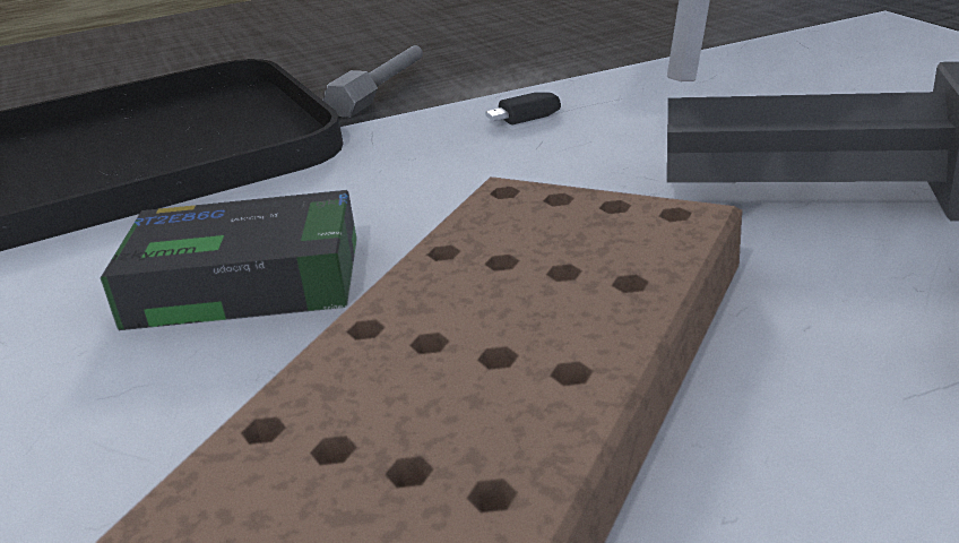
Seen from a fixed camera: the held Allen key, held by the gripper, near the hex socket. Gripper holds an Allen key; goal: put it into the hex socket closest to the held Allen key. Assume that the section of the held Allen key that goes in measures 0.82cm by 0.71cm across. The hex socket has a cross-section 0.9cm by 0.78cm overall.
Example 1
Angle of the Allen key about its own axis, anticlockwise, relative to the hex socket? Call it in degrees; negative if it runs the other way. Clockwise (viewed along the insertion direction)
+13
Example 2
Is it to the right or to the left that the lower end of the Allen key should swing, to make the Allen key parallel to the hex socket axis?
Right
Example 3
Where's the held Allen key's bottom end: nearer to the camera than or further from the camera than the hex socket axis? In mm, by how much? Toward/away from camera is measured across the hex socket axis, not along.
Further, 2.7 mm
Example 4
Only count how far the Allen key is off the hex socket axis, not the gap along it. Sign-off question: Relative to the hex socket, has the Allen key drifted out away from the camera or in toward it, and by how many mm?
Out away from the camera, 2.7 mm
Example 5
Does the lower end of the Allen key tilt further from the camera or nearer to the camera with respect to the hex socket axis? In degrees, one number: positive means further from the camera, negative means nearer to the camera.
-2
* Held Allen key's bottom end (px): (681, 77)
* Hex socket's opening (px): (675, 214)
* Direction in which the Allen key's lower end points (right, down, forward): [-0.06, 0.87, 0.48]
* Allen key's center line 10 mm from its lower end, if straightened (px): (682, 38)
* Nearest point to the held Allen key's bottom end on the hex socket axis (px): (677, 81)
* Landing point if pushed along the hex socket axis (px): (678, 210)
